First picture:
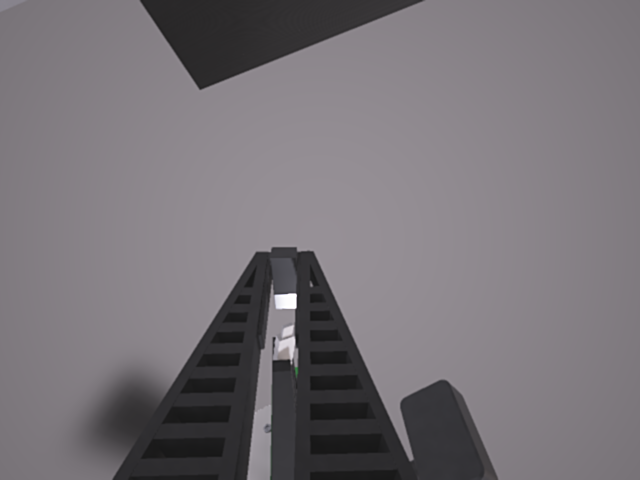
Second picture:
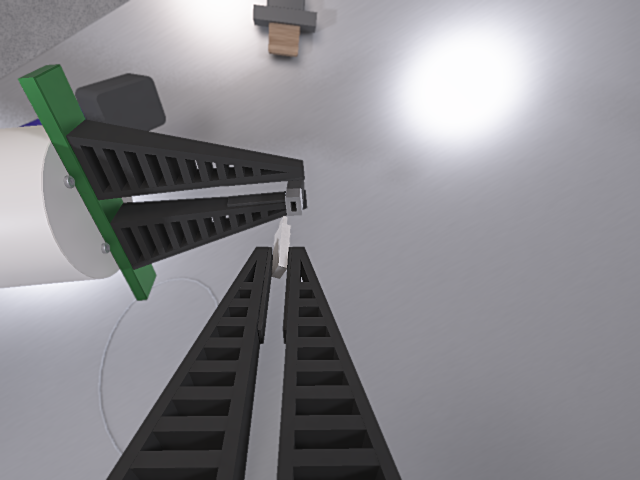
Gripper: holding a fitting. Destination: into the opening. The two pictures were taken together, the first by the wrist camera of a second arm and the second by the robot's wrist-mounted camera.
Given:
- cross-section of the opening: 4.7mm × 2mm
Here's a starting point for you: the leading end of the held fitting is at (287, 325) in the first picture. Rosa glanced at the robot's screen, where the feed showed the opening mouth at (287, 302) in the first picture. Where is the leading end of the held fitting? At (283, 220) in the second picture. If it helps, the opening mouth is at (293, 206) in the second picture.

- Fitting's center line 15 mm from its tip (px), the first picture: (283, 349)
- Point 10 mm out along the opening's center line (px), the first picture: (288, 320)
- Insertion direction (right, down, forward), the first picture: [0.00, -0.83, -0.56]
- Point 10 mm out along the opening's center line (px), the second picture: (291, 220)
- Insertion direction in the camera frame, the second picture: [0.01, -0.62, 0.78]
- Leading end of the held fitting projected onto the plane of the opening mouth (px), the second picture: (285, 207)
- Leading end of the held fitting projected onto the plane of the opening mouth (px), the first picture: (286, 308)

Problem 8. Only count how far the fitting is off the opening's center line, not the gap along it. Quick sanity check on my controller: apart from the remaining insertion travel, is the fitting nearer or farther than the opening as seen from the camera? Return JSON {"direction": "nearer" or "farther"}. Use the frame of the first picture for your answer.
{"direction": "nearer"}

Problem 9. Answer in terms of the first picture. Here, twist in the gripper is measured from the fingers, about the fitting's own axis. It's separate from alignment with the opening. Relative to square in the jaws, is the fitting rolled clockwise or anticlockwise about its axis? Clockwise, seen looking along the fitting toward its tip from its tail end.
Clockwise

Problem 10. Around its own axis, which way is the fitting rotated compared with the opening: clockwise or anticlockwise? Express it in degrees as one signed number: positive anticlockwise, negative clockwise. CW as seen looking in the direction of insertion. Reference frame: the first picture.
-30

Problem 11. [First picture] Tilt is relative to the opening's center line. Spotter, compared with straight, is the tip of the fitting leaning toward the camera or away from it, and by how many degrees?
Toward the camera, 2°

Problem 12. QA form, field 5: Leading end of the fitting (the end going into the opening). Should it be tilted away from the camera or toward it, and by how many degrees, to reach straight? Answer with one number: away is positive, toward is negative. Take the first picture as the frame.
2°

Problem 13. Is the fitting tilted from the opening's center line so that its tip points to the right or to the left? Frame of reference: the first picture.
Right
